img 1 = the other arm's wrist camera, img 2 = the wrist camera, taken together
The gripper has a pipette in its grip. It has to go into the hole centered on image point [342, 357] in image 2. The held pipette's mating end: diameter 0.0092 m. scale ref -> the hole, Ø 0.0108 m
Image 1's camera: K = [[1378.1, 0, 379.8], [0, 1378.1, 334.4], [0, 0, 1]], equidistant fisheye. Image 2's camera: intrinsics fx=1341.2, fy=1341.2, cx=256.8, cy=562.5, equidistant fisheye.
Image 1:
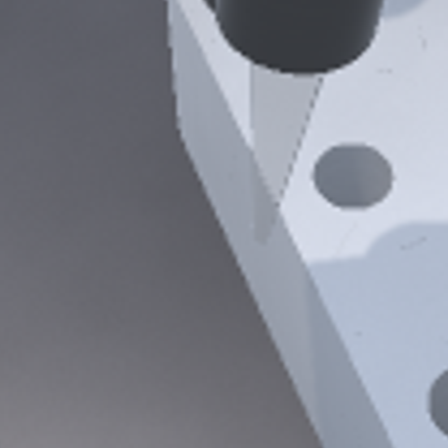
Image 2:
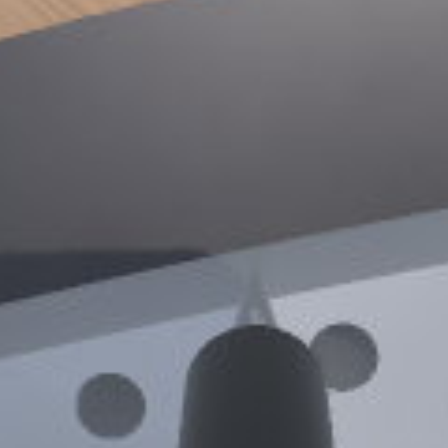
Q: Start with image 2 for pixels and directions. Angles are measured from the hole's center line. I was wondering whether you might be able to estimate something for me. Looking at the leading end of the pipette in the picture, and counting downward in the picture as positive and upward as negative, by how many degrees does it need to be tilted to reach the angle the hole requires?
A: +6°
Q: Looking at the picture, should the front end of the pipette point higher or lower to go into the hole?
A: lower
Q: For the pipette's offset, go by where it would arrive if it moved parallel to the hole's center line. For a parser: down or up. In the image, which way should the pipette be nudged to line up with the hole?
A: down
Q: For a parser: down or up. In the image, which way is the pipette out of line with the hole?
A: up
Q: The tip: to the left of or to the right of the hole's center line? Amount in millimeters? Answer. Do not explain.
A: Left, 13.2 mm
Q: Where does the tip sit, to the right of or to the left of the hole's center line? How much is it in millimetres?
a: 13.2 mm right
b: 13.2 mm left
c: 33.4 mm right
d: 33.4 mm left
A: b
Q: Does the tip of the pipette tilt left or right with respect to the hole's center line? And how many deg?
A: 0°
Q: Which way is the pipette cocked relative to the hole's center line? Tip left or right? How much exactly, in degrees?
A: 0°
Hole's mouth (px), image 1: (353, 175)
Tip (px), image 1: (260, 237)
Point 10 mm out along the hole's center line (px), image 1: (356, 131)
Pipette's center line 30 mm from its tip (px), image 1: (285, 80)
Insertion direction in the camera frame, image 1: [-0.06, 0.47, 0.88]
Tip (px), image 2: (255, 277)
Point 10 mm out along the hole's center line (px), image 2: (346, 377)
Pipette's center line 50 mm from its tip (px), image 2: (256, 426)
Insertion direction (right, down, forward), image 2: [0.00, -0.43, 0.91]
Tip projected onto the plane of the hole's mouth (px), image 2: (255, 263)
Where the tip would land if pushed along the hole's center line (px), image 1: (261, 275)
